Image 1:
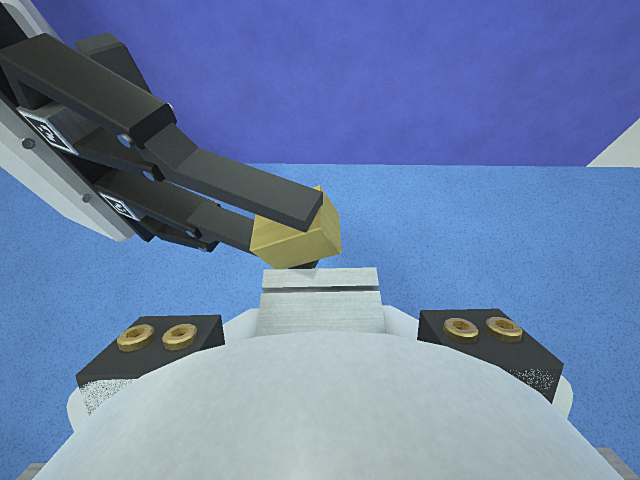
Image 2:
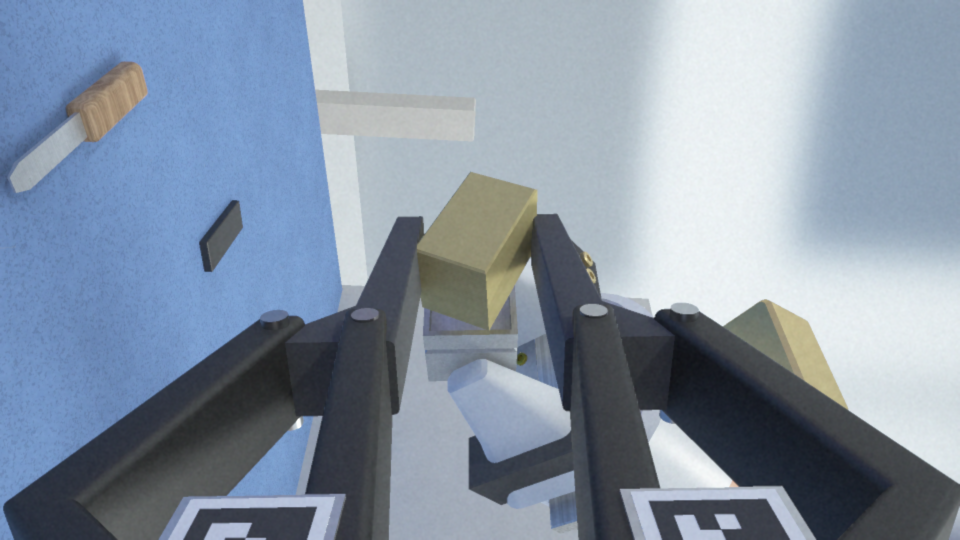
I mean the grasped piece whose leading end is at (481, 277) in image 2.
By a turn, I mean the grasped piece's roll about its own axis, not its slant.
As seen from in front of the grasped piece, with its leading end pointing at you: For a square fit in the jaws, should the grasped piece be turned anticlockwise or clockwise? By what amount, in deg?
26 degrees clockwise
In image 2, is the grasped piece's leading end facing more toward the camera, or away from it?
away
